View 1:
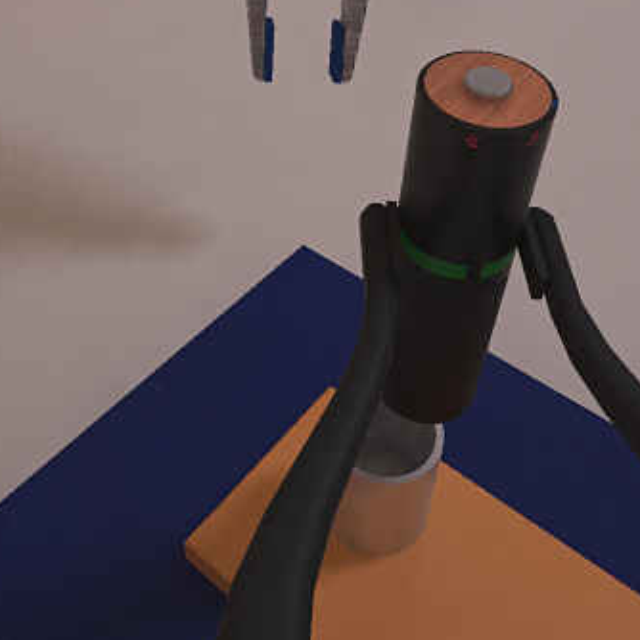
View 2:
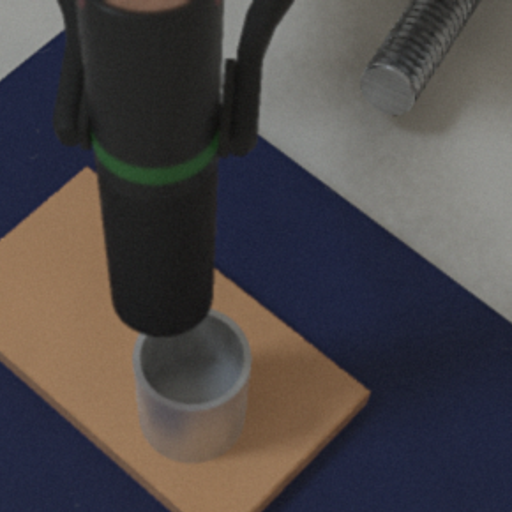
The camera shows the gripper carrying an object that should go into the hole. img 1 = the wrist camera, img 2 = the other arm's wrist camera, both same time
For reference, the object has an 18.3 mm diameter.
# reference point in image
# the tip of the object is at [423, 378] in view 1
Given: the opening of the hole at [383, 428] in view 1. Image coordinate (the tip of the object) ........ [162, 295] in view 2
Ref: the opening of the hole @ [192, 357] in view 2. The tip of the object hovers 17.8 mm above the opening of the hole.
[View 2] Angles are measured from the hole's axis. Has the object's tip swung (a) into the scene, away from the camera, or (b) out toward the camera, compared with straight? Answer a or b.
b
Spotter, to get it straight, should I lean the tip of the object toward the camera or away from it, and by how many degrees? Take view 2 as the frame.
Away from the camera, 4°
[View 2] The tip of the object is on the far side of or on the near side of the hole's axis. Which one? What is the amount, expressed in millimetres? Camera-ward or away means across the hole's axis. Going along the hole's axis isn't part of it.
3 mm to the far side
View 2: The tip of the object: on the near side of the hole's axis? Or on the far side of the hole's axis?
far side
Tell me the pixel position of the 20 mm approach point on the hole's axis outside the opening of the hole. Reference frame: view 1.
[393, 360]
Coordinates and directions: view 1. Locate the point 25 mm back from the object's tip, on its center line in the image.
[443, 288]
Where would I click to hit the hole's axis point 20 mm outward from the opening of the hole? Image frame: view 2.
[191, 301]
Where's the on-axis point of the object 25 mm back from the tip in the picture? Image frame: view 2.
[158, 197]
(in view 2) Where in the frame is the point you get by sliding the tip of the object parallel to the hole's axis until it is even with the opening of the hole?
[164, 346]
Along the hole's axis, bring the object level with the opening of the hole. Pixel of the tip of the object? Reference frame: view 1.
[413, 438]
